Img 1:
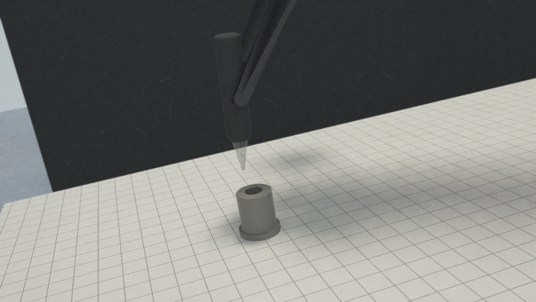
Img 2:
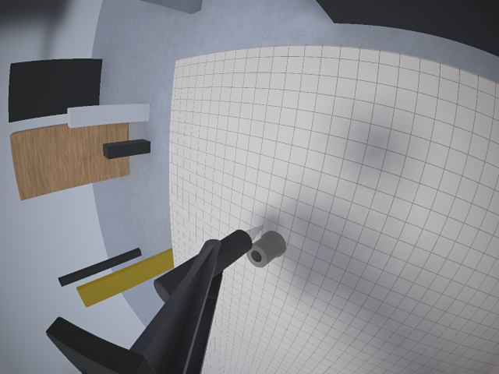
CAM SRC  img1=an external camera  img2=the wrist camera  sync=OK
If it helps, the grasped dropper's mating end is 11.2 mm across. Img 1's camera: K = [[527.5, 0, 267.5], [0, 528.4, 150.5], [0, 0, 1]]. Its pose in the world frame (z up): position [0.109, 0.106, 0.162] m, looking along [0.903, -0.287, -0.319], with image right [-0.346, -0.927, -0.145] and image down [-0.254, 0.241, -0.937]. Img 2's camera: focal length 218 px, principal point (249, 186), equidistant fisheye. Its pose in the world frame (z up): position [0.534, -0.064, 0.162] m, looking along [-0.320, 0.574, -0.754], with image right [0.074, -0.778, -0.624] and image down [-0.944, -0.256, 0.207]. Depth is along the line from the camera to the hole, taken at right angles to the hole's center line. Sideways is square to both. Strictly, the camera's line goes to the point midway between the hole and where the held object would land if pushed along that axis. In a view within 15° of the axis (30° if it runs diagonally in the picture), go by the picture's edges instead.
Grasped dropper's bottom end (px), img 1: (243, 170)
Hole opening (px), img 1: (253, 190)
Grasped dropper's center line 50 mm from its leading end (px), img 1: (235, 102)
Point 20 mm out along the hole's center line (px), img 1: (248, 162)
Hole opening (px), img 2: (256, 256)
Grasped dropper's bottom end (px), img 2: (262, 226)
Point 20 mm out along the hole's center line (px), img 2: (241, 266)
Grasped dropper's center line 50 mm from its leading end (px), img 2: (218, 257)
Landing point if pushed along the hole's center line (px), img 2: (264, 225)
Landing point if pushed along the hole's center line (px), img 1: (243, 173)

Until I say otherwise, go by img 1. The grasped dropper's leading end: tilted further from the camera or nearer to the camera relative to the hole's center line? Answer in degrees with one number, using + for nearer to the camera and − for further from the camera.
-3

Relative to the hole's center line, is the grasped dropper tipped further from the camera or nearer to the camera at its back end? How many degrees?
Nearer, 3°

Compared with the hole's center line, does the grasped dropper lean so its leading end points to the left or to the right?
Left

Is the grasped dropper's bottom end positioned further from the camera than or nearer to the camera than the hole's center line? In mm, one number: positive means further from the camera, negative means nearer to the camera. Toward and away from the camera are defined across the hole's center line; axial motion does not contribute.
34.2

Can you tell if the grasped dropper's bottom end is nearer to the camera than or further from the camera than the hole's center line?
Further

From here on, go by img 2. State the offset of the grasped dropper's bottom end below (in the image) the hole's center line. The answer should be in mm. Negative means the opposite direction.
-18.6

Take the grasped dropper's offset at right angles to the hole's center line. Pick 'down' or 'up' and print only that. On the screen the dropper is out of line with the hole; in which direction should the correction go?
down

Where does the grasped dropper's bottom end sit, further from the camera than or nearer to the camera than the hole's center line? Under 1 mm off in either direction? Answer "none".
Nearer

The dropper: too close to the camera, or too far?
Too close

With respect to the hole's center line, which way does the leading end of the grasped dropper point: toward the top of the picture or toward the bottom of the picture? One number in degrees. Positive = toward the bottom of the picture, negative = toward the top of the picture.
-4

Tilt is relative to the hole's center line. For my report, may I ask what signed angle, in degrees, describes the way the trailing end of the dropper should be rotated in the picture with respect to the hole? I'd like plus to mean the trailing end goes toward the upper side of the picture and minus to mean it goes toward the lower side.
+4°
